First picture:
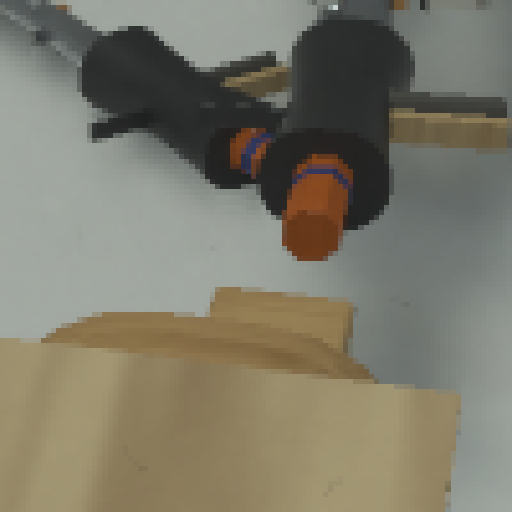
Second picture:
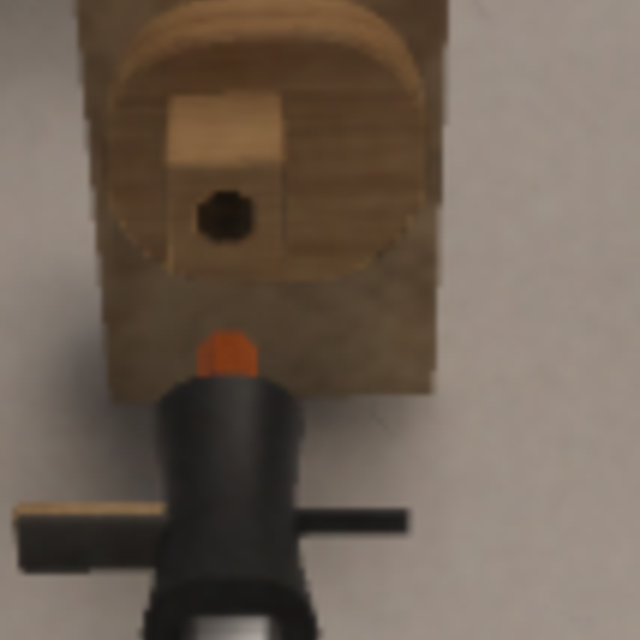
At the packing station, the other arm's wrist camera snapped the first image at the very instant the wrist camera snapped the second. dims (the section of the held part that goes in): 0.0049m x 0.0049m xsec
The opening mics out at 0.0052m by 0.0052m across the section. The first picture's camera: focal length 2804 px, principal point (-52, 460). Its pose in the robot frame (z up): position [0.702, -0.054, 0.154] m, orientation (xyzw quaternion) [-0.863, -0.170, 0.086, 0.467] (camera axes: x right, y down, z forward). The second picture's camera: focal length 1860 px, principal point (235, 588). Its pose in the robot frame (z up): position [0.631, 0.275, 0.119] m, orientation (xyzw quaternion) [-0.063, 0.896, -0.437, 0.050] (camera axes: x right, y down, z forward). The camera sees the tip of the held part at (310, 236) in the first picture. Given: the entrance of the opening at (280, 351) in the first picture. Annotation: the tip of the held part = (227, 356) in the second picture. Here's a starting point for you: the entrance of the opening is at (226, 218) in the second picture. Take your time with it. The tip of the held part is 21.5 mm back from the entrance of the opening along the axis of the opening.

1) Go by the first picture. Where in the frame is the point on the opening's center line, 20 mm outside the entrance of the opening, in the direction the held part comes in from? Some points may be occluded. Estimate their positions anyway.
(310, 229)
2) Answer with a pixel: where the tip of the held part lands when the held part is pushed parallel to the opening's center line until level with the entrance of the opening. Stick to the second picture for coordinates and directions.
(226, 232)
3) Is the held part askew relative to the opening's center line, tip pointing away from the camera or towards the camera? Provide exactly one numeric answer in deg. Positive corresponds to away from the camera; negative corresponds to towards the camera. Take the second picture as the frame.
-1
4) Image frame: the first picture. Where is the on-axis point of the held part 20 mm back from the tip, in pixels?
(335, 134)
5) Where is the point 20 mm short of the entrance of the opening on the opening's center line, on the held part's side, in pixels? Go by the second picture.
(226, 332)
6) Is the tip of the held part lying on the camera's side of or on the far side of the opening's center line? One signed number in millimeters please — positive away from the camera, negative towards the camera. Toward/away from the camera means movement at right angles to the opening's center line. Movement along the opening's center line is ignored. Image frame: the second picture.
1.4
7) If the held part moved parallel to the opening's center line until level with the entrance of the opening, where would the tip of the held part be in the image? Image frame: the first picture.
(278, 366)
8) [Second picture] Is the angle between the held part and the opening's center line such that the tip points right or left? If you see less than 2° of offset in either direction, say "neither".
neither
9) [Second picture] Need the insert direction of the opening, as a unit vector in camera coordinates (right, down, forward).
[0.00, -0.61, 0.79]
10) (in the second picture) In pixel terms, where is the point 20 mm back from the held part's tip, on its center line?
(228, 503)
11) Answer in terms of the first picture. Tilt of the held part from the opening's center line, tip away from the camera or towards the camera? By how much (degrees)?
1° towards
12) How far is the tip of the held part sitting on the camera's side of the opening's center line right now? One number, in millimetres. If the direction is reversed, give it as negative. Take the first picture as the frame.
-1.4
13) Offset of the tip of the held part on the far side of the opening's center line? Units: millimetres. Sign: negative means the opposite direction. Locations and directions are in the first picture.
1.4
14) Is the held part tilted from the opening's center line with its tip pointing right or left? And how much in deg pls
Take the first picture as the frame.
0°
